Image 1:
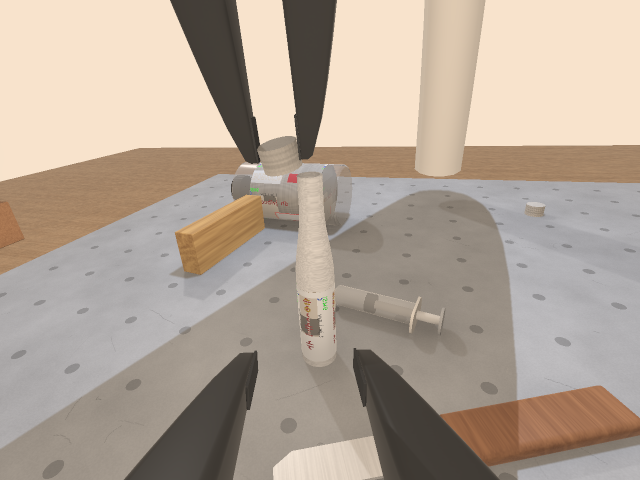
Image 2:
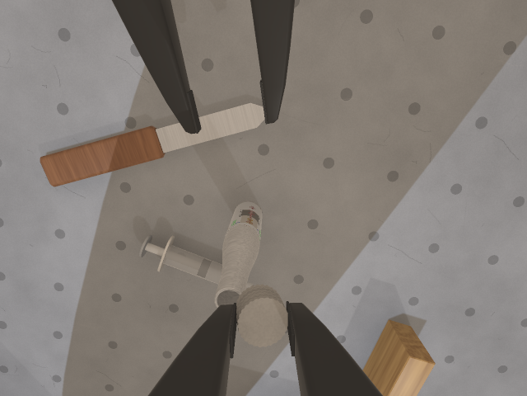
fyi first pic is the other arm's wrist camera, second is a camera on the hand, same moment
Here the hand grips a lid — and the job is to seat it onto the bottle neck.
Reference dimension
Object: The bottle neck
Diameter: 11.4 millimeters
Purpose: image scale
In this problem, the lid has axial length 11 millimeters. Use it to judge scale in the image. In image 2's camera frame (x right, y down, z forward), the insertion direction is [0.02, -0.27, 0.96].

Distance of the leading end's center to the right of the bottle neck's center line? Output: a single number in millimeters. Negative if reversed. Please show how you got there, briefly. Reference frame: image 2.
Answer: Leading end at (258, 306), bottle neck at (229, 301)
Gap along the axis ≈ 3.3 mm
Pushed straight on, it lands at (259, 301)
Its miss has a component of 29.8 px to the right
Scale that way ≈ 2.66 px/mm
Offset = 29.8 / 2.66 = 11.2 mm
So: +11.2
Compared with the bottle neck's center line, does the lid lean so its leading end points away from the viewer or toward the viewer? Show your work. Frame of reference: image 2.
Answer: Leading end at (258, 306)
10 mm back along its center line: (263, 320)
If it were straight, that would be at (257, 325)
The difference has a component of 4.6 px toward the viewer
At about 2.57 px/mm, that's 4.6 / 2.57 = 1.8 mm
Its tail end leans asin(1.8 / 10) = 10° that way, so its leading end points away from the viewer
So: away
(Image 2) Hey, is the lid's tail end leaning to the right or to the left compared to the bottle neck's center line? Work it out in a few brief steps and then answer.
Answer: Leading end at (258, 306)
10 mm back along its center line: (263, 320)
If it were straight, that would be at (257, 325)
The difference has a component of 4.4 px to the right
At about 2.99 px/mm, that's 4.4 / 2.99 = 1.5 mm
Its tail end leans asin(1.5 / 10) = 9° that way, so its leading end points to the left
So: right
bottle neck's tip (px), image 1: (309, 174)
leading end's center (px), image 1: (283, 167)
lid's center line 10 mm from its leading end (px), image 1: (277, 146)
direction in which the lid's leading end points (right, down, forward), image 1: [0.24, 0.82, 0.53]
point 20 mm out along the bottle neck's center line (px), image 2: (221, 338)
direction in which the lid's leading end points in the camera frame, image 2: [-0.15, -0.11, 0.98]
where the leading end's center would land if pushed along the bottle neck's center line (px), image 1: (284, 175)
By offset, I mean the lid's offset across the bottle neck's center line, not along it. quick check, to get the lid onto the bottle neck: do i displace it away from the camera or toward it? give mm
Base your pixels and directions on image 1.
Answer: toward the camera, 1.8 mm
